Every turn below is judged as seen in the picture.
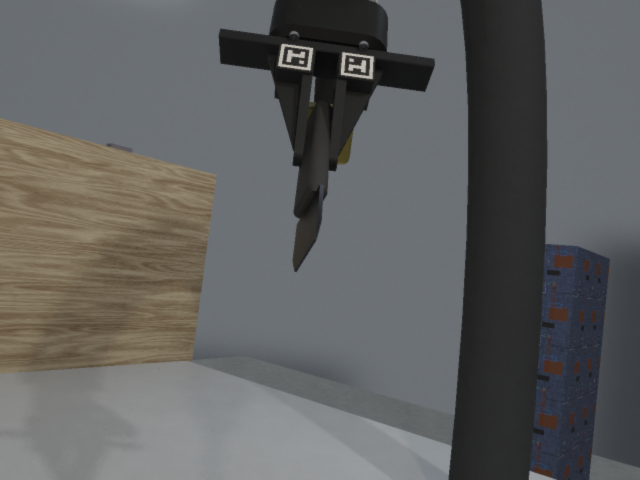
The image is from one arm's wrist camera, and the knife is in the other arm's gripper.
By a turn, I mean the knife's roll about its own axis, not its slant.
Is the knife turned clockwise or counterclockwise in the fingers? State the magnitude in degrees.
clockwise, 18°
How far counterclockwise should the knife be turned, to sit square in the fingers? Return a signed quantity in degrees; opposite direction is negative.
18
